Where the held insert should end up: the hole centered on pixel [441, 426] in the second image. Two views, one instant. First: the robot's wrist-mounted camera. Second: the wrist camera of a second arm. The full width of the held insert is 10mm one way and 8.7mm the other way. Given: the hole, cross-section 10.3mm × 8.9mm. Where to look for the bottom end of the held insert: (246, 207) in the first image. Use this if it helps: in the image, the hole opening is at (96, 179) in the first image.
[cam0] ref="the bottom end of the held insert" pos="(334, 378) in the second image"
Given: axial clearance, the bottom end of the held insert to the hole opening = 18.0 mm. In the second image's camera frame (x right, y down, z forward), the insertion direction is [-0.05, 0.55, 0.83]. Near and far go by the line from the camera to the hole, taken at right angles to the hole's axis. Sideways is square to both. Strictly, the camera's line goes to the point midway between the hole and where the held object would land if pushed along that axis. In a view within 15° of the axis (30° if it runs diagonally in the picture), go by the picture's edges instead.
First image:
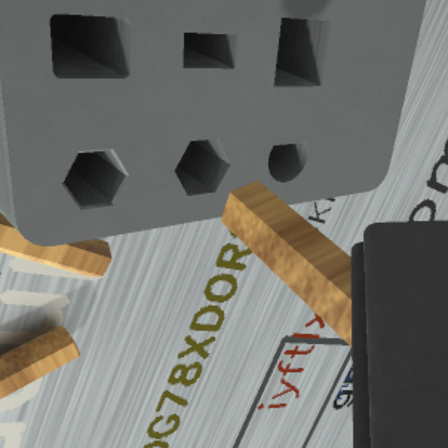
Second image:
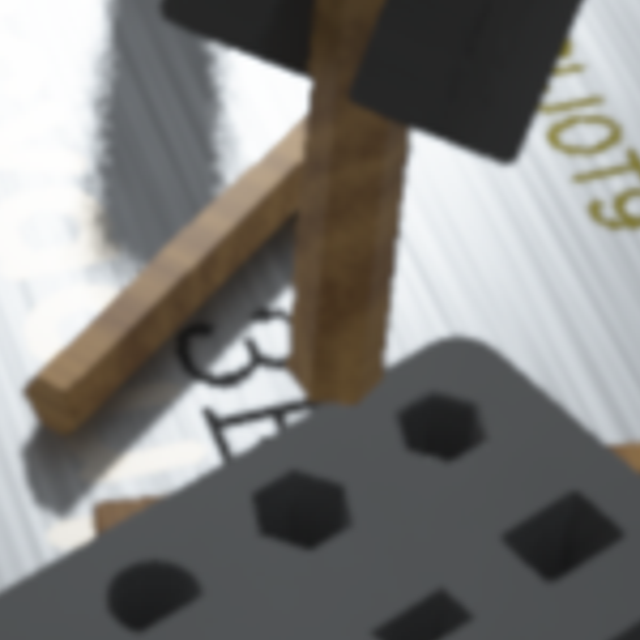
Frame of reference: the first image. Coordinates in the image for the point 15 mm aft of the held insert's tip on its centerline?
(298, 253)

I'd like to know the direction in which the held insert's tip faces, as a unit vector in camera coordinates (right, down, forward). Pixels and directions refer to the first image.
[-0.59, -0.55, 0.59]

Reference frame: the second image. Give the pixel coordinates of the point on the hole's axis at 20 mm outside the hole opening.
(457, 293)

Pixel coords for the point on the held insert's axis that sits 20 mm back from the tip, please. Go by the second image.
(350, 217)

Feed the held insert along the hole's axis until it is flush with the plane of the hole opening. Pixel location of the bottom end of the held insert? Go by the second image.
(326, 496)

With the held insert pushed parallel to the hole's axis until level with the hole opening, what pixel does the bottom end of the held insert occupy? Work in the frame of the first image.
(187, 168)

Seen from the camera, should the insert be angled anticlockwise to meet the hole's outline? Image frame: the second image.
No

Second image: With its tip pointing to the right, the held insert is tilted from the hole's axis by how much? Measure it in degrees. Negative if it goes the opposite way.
-1

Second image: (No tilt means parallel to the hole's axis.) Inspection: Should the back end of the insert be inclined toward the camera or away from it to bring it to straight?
The back end should be inclined 6° toward the camera.

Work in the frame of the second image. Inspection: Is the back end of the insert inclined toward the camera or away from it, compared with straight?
The back end is inclined 6° away from the camera.

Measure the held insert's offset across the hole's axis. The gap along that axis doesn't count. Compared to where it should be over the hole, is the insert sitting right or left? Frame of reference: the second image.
left

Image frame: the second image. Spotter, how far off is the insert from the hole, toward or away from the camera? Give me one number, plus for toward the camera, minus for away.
+12 mm

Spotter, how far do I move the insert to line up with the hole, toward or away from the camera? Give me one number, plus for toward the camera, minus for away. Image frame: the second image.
-12 mm

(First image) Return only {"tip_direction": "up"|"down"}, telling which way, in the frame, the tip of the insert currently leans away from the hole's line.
{"tip_direction": "up"}

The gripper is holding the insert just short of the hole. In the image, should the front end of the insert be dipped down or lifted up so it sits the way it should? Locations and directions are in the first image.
down
